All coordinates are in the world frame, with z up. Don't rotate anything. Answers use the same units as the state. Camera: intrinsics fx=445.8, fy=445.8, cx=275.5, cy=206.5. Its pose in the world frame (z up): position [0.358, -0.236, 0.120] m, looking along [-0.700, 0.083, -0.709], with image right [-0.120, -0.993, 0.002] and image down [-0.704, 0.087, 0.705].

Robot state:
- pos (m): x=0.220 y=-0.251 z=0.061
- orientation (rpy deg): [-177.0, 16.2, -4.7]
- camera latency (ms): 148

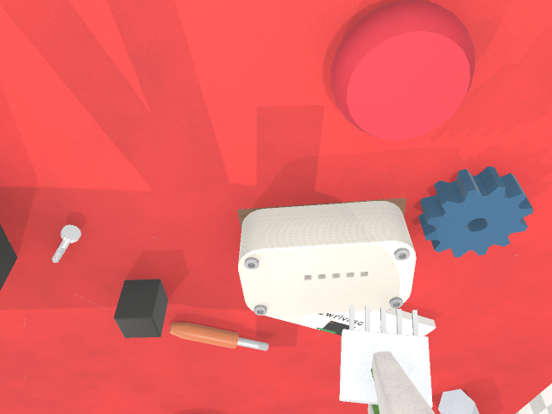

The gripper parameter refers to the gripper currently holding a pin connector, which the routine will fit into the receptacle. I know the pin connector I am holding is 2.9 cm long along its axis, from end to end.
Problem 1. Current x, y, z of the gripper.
x=0.220 y=-0.251 z=0.061
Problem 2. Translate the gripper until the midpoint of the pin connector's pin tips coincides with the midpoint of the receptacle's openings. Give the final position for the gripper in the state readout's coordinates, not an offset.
x=0.218 y=-0.237 z=0.046
